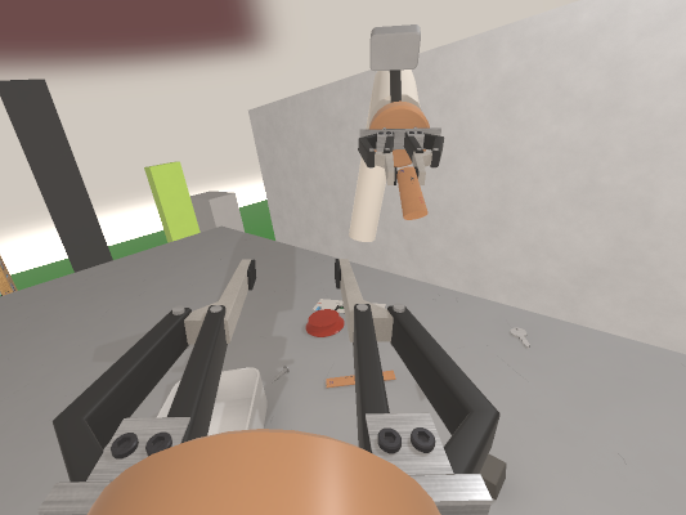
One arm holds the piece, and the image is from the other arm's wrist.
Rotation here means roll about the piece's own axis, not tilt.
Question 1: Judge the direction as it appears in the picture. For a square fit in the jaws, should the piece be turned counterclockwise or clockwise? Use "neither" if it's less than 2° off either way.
Clockwise
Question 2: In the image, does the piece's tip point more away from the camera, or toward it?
Toward
